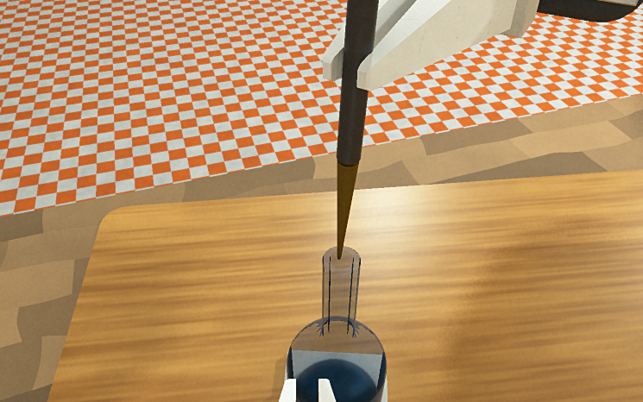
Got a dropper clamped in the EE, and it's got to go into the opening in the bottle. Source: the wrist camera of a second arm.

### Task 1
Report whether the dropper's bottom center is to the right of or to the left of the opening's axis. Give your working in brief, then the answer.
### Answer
Bottom at [339, 258], opening at [341, 259]
Gap along the axis ≈ 0.7 mm
Pushed straight in, it lands at [339, 259]
Its miss has a component of 2.6 px left
Scale that way ≈ 3.39 px/mm
Offset = 2.6 / 3.39 = 0.8 mm
Answer: Left

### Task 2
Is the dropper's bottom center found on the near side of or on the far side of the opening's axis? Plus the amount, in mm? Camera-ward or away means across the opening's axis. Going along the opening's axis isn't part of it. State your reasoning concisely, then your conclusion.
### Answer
Bottom at [339, 258], opening at [341, 259]
Gap along the axis ≈ 0.7 mm
Pushed straight in, it lands at [339, 259]
Its miss has a component of 0.4 px to the near side
Scale that way ≈ 2.61 px/mm
Offset = 0.4 / 2.61 = 0.2 mm
Answer: Near side, 0.2 mm

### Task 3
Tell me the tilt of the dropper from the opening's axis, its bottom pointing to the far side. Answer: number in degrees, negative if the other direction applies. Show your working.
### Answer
If it were straight, the dropper would be seen about 40° from end-on
It's seen about 39° from end-on
Its rear end leans 40 - 39 = 1° to the near side, so its bottom points to the far side
Answer: 1

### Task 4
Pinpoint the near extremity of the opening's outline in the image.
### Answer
[341, 268]

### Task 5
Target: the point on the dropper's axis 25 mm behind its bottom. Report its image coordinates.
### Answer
[344, 196]

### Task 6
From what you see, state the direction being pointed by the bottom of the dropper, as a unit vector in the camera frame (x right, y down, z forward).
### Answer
[-0.04, 0.72, 0.70]

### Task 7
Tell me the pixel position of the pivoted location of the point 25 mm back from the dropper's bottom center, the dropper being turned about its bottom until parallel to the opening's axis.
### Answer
[341, 195]
